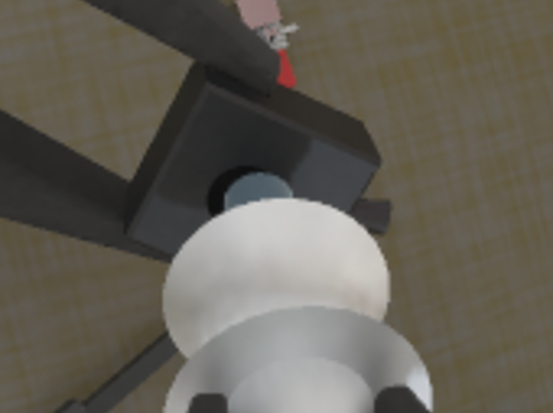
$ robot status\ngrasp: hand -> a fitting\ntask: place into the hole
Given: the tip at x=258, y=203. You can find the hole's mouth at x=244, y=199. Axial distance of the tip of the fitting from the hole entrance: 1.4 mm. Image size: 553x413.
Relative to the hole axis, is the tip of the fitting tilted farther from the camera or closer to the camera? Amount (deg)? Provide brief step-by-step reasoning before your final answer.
If it were straight, the fitting would be seen about 28° from end-on
It's seen about 27° from end-on
Its rear end leans 28 - 27 = 1° closer to the camera, so its tip points farther from the camera
So: 1° farther

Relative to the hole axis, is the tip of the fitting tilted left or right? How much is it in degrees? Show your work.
Tip at x=258, y=203
50 mm back along its center line: x=296, y=401
If it were straight, that would be at x=301, y=401
The difference has a component of 5.7 px left
At about 8.83 px/mm, that's 5.7 / 8.83 = 0.6 mm
Its rear end leans asin(0.6 / 50) = 1° that way, so its tip points right
So: 1° right

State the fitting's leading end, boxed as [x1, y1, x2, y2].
[225, 173, 291, 233]

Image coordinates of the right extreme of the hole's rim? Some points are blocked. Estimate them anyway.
x=281, y=191

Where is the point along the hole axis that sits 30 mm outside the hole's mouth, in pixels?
x=264, y=302

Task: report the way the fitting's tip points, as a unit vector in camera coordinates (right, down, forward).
[0.01, -0.35, 0.94]

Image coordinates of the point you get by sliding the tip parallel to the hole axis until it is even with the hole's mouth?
x=257, y=199

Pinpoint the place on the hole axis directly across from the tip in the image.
x=245, y=203
